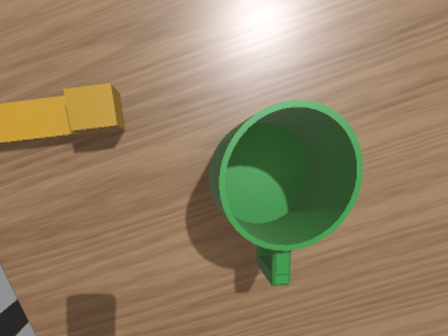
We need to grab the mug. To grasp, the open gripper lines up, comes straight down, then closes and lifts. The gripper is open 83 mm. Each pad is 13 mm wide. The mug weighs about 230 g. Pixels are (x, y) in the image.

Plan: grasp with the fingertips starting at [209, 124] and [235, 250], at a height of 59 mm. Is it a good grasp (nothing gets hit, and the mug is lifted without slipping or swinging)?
No.
